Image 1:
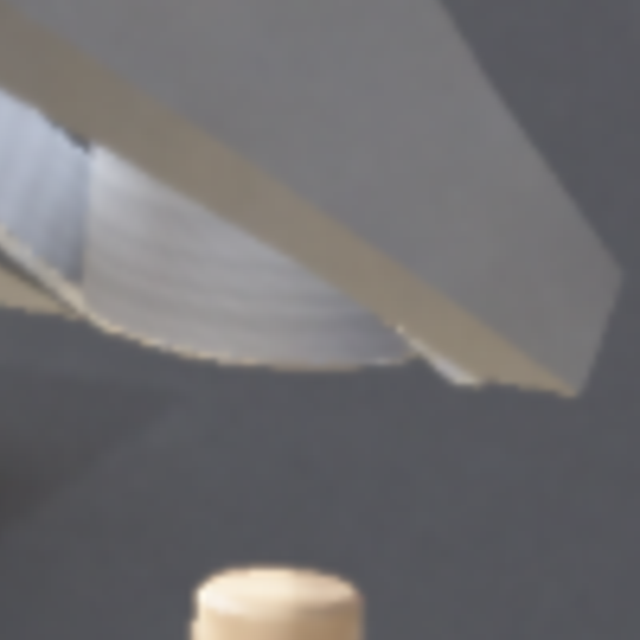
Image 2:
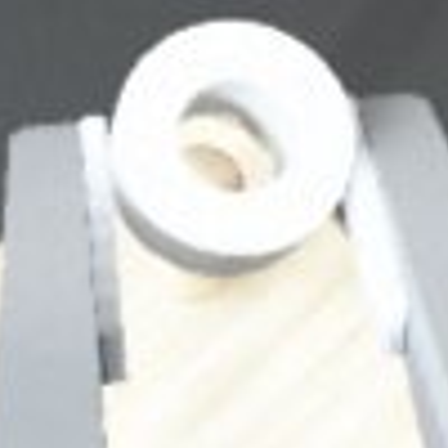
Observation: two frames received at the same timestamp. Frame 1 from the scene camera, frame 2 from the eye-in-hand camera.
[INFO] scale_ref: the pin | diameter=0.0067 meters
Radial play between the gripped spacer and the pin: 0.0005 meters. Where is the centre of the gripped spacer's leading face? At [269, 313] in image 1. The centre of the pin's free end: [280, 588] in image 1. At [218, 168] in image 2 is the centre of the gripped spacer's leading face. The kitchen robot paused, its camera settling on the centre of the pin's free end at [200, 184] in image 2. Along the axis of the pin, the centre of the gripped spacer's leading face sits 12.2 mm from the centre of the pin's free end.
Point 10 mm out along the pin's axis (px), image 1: [289, 355]
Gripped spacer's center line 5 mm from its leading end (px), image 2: [228, 148]
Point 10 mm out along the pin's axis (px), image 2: [205, 144]
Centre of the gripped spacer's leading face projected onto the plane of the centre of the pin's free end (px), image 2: [211, 215]
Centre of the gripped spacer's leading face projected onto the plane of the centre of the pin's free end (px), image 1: [258, 601]
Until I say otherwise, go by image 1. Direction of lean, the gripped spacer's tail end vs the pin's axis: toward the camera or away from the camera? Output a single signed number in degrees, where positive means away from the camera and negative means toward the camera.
-5
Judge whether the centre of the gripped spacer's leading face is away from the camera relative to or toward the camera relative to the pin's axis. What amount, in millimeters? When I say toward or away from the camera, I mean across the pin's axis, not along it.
Toward, 2.4 mm
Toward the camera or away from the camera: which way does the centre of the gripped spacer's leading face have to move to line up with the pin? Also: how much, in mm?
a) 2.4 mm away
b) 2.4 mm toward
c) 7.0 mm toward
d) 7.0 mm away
a
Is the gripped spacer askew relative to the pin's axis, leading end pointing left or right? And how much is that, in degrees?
Left, 3°
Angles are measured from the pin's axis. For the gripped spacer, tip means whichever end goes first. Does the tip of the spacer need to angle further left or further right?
Further right
